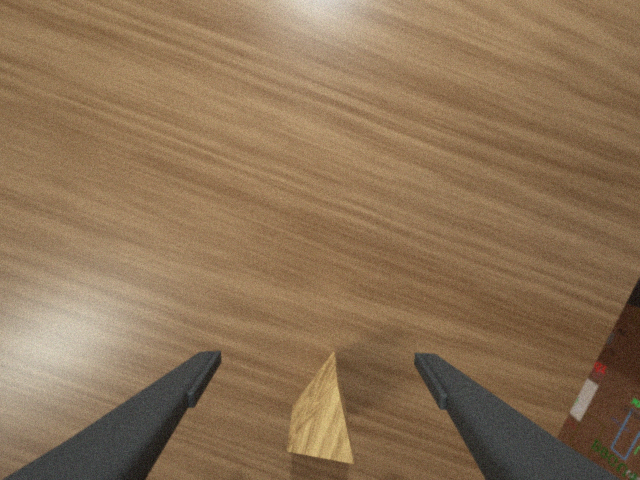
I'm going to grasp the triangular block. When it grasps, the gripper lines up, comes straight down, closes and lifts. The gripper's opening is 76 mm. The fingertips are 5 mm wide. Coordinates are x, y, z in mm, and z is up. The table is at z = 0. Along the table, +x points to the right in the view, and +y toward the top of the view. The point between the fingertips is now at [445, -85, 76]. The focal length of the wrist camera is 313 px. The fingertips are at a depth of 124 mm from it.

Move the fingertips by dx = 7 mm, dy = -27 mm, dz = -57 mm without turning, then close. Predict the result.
The fingers miss it, and close on air.

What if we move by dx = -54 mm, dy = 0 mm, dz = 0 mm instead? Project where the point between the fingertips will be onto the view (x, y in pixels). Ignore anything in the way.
[180, 357]

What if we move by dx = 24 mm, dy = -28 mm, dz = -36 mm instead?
[364, 372]

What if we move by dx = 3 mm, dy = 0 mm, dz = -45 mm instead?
[323, 314]

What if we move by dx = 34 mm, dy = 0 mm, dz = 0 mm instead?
[405, 357]

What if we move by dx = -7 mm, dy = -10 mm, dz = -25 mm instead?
[302, 350]

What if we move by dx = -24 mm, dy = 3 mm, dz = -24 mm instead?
[266, 325]

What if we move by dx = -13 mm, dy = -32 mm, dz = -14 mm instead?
[288, 407]

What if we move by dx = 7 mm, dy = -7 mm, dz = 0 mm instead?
[336, 373]
